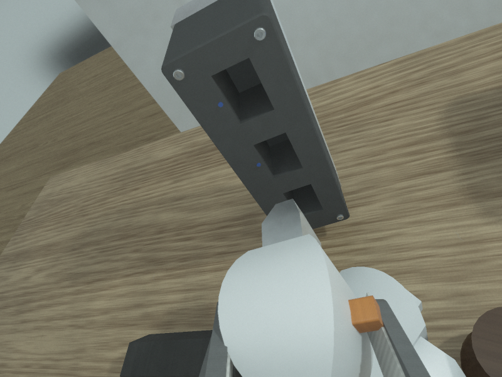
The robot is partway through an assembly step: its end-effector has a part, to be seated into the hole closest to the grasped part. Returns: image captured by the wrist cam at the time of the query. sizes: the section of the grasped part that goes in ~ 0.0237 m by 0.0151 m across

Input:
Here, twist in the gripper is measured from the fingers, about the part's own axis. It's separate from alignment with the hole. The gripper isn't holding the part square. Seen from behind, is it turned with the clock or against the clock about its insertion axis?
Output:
It's turned against the clock.
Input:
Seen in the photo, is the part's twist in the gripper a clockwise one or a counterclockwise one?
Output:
It's a counterclockwise twist.
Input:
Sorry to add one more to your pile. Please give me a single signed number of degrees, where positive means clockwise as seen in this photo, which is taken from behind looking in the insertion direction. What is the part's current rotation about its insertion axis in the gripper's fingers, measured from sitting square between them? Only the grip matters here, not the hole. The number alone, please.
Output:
-27.1
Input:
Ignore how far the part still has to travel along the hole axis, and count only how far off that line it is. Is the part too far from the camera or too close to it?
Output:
Too far from the camera, by 3.0 mm.
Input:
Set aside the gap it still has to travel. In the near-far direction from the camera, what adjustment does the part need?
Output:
Move it nearer the camera.
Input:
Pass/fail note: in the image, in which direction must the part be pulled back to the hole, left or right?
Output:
Left
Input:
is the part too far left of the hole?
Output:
no
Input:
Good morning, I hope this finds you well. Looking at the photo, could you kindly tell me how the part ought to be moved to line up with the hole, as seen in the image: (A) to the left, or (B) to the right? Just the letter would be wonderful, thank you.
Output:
A
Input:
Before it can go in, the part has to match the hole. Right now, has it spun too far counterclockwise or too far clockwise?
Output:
counterclockwise
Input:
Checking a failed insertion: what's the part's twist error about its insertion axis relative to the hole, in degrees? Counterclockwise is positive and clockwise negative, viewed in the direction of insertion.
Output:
2.8°
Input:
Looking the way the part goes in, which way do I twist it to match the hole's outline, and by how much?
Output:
Clockwise, 2.8°
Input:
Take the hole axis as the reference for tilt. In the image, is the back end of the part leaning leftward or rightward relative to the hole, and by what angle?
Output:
Leftward, 2.2°
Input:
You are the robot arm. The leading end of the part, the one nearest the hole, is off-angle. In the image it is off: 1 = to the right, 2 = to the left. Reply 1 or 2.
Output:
1
